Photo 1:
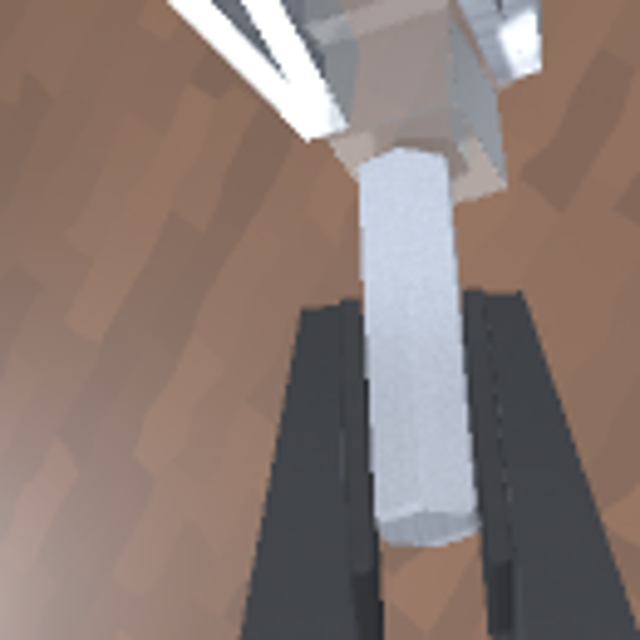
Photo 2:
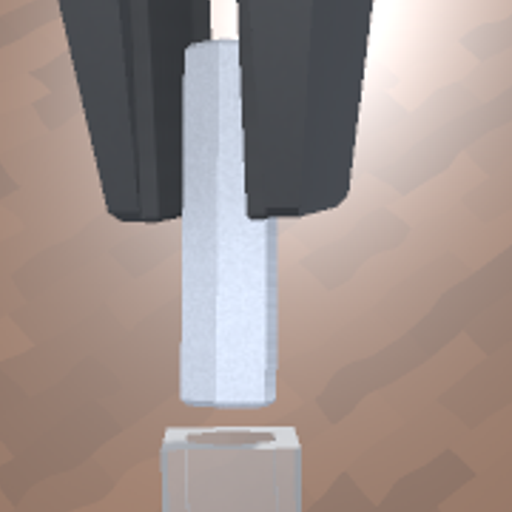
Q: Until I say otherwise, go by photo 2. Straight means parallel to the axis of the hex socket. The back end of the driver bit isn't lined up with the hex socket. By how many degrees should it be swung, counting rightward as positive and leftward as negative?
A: -2°

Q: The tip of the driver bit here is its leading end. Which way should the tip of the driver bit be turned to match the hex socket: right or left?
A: Right

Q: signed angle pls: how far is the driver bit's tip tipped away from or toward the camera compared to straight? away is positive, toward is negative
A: -4°

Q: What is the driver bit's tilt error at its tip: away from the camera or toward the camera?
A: The tip is off by 4° toward the camera.

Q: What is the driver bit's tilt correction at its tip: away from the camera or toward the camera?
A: The tip needs 4° away from the camera.

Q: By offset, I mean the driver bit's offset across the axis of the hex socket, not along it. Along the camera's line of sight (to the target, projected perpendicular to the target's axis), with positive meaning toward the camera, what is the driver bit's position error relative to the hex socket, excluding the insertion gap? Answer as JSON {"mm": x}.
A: {"mm": 4}
